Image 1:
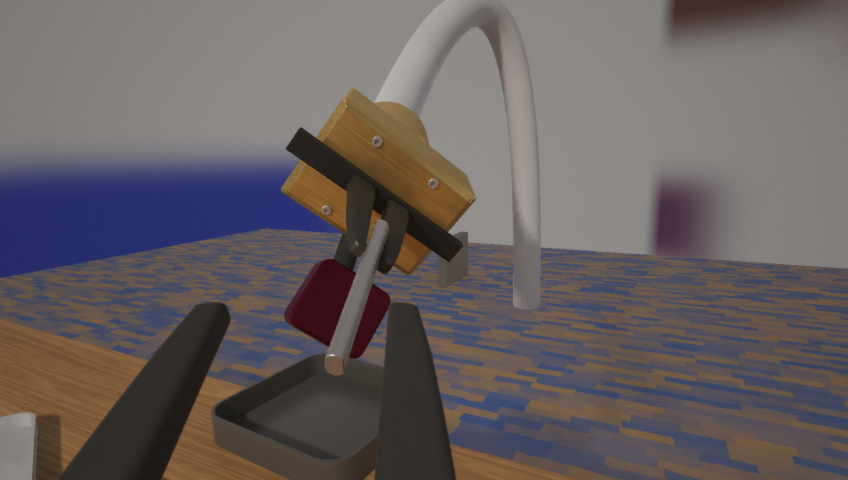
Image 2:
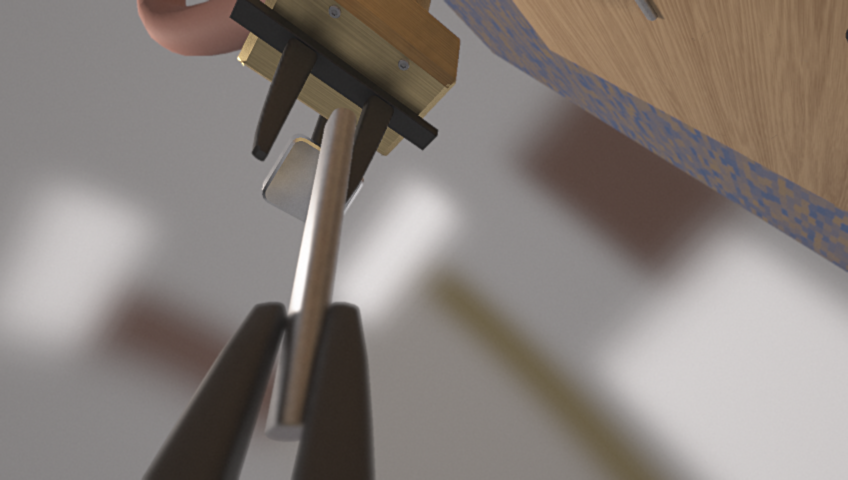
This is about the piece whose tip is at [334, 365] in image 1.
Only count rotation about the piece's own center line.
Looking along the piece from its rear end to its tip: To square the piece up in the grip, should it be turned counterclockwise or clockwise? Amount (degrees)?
32 deg counterclockwise
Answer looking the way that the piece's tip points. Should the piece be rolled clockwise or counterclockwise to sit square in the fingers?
Counterclockwise
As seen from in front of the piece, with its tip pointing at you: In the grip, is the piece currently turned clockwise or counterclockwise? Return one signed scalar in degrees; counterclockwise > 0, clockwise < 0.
32
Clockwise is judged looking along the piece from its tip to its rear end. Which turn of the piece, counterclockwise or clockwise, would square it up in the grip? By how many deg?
32 deg clockwise
